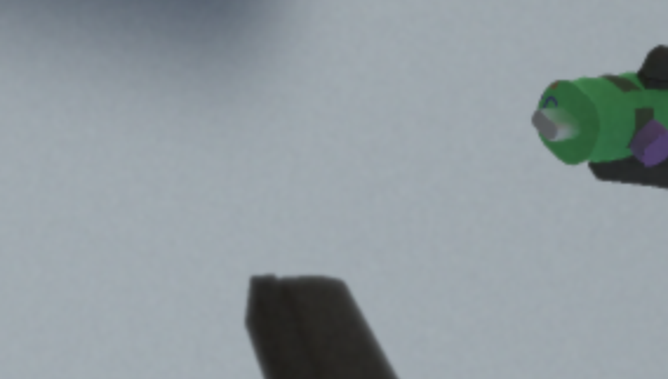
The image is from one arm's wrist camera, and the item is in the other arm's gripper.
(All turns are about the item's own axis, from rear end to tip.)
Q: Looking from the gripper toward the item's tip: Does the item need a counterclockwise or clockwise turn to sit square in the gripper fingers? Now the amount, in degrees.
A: 3° counterclockwise
